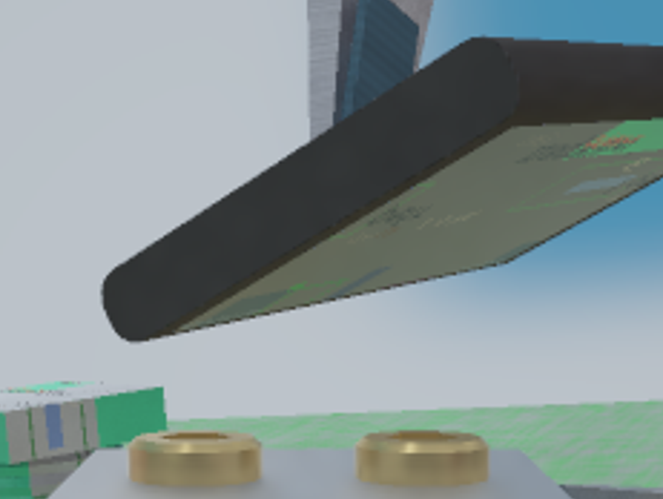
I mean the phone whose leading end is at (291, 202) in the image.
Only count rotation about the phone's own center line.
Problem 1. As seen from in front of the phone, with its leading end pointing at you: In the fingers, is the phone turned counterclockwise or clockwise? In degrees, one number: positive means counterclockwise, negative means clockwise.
+23
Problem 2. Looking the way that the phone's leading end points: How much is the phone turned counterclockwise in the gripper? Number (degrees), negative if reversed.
-23
